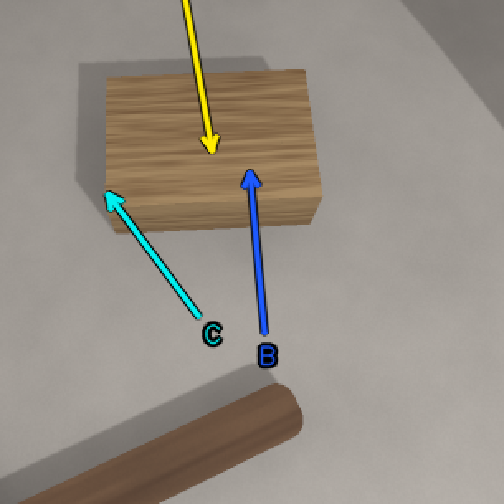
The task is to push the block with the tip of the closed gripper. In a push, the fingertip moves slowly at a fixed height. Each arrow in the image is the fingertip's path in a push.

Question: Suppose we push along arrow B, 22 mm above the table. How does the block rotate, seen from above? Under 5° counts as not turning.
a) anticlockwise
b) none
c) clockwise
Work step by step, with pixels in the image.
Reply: The push goes from [264, 332] to [249, 172].
In the image, it goes mostly up.
The center of mass is at [209, 151]. Projected to the push's height, it's at [210, 140].
The push's line passes right of the center of mass.
Pushing up, right of the center of mass, turns it counterclockwise.
Answer: a
